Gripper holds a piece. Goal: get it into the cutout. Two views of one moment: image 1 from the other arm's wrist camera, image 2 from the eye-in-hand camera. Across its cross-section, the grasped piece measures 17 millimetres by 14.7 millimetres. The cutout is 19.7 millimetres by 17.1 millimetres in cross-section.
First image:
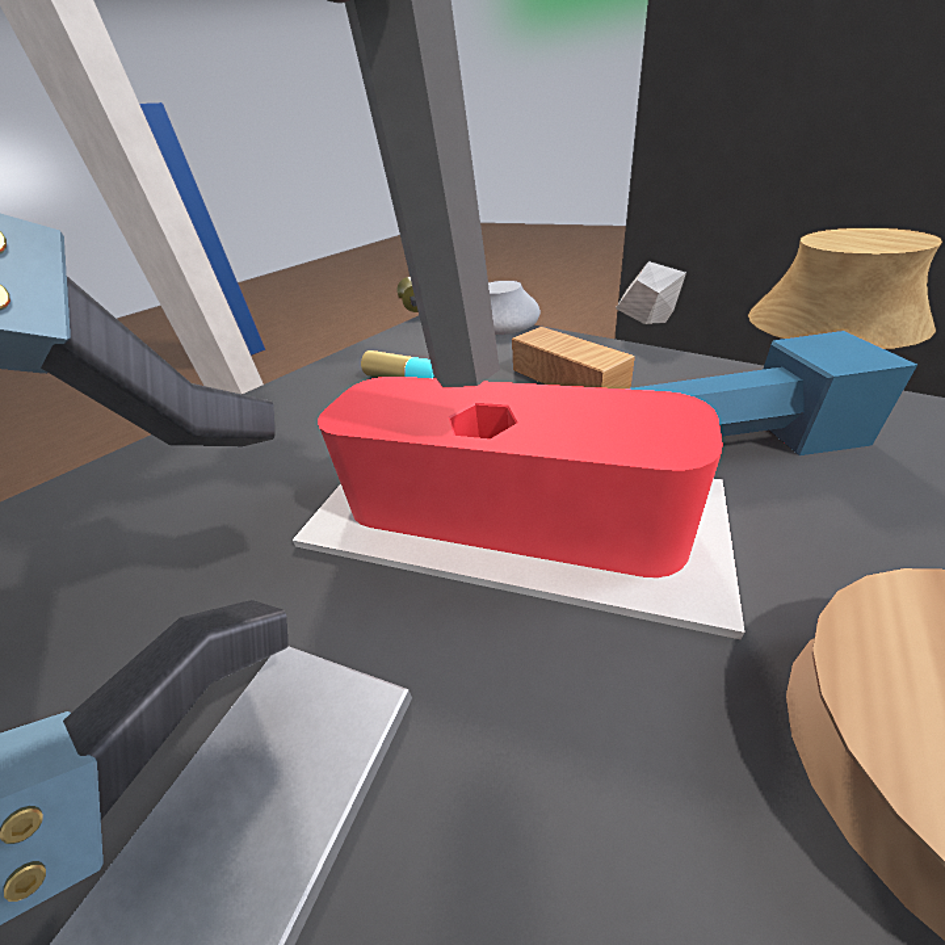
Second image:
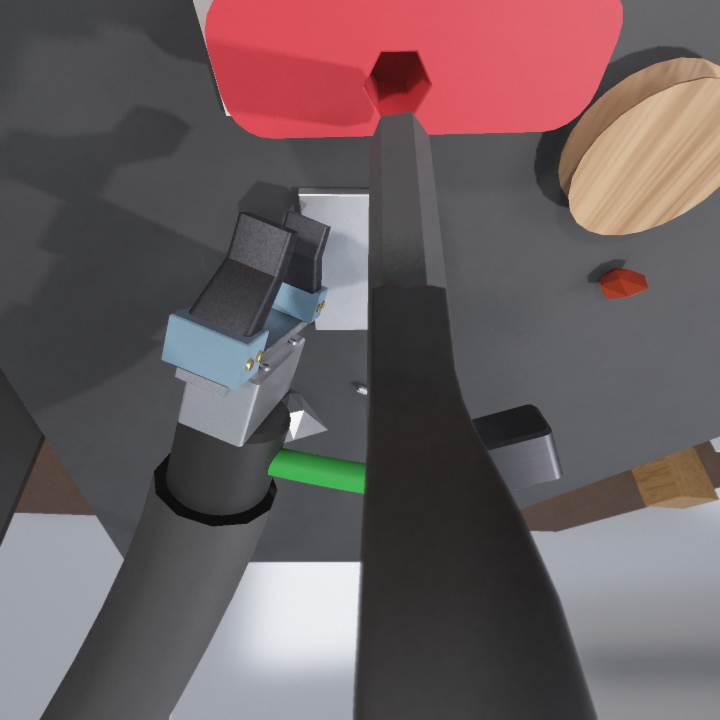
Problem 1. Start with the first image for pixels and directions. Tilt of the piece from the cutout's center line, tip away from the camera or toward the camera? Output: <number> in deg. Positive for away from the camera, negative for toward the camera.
1

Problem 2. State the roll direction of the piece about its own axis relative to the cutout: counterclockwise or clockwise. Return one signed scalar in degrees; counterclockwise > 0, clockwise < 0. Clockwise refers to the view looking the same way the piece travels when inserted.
8

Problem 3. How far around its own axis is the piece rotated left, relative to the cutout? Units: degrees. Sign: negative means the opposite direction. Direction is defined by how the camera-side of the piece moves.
-8

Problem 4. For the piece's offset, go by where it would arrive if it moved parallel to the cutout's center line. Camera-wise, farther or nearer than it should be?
Nearer

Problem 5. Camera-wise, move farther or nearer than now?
Farther

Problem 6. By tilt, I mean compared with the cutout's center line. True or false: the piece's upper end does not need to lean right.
false

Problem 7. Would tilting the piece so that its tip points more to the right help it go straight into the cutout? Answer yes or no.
no
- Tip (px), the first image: x=465, y=372
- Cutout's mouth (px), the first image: x=482, y=419
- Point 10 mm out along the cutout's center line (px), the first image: x=478, y=387
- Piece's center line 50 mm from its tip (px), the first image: x=417, y=110
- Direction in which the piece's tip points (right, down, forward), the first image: [0.16, 0.76, 0.64]
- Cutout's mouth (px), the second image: x=397, y=86
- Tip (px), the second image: x=399, y=140
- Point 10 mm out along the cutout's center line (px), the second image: x=400, y=103
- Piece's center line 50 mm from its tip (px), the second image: x=406, y=273
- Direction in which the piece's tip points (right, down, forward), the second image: [0.00, -0.86, 0.51]
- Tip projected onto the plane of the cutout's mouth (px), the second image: x=394, y=109
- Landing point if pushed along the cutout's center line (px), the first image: x=473, y=431

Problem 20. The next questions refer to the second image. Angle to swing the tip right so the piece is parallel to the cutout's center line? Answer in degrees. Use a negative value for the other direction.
-3

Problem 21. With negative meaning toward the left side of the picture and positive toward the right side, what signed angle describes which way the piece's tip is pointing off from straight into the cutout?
+3°
